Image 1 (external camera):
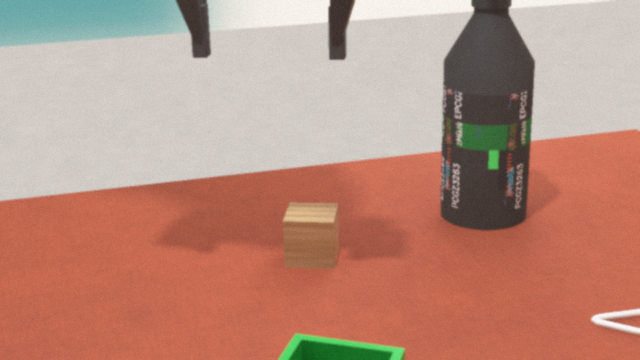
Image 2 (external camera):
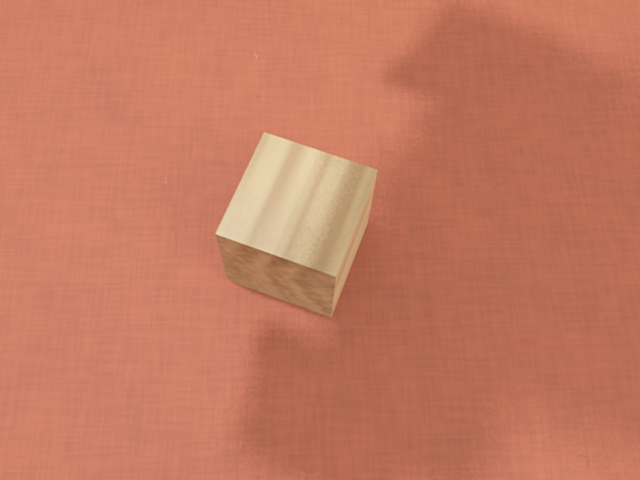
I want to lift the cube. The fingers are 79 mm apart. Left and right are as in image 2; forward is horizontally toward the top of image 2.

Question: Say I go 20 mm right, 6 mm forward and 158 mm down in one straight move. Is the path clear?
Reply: No.
